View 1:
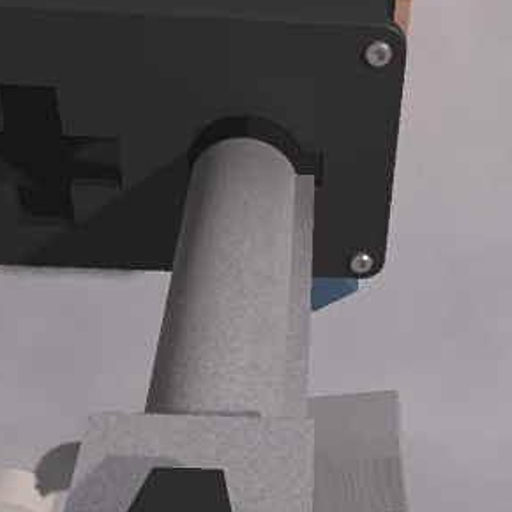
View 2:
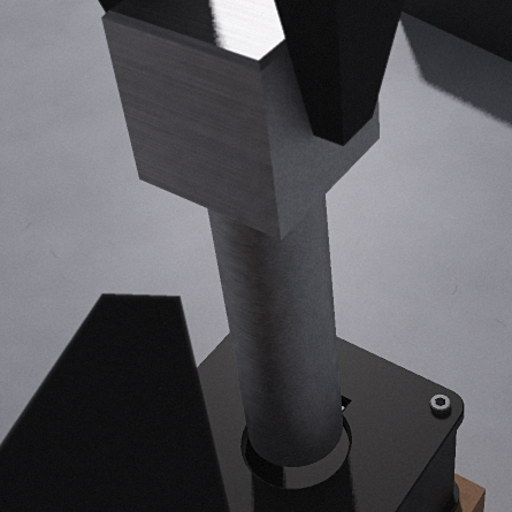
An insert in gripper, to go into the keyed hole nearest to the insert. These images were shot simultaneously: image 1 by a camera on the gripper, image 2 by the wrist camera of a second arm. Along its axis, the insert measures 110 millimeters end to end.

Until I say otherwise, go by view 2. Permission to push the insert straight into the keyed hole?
Yes. It's lined up and straight, so slide it straight in.
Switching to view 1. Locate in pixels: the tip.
x=244, y=181
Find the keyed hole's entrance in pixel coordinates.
x=244, y=168
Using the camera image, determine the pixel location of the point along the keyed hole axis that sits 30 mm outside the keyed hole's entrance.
x=233, y=260
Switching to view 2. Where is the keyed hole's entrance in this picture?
x=296, y=440
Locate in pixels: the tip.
x=295, y=427
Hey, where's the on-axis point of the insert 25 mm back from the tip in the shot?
x=286, y=354
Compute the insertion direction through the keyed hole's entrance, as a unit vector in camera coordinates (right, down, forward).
[0.06, 0.75, 0.66]
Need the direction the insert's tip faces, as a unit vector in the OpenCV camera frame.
[0.06, 0.75, 0.66]
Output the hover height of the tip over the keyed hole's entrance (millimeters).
4.6
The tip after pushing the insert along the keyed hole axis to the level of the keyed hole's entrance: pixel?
x=297, y=439
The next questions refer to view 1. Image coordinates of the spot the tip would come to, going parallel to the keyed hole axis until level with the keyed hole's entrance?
x=246, y=169
